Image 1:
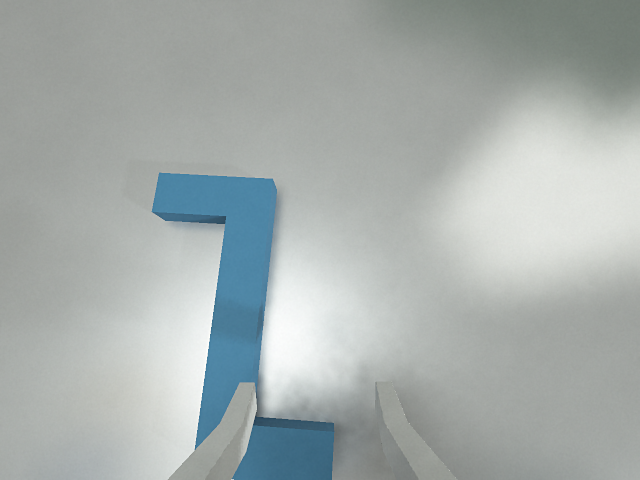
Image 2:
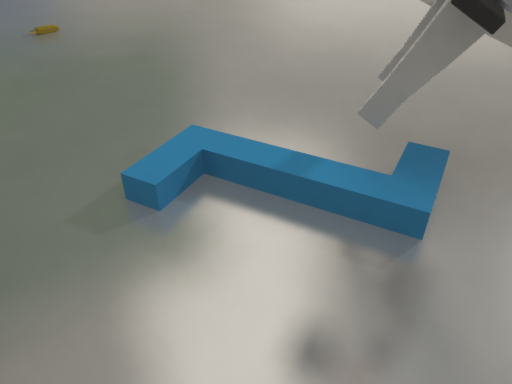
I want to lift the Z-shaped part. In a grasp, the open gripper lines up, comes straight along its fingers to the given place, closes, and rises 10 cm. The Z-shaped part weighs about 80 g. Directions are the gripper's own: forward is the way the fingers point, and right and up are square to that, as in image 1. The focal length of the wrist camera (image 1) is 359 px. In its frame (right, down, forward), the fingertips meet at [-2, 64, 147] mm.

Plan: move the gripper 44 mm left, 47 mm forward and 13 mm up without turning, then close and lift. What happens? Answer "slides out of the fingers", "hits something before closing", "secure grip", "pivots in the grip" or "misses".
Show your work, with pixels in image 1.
Open fingertips: [188, 314] and [280, 313]
Their height above the table: 8 mm
Way in: clear.
The fingers overlap it by 14 mm from their tips.
Width at the pads: 23 mm
Once gripped, the pads press on it head-on.
Weight: about 80 g
Center of mass: [239, 313]
The pads can hold that.
Answer: secure grip
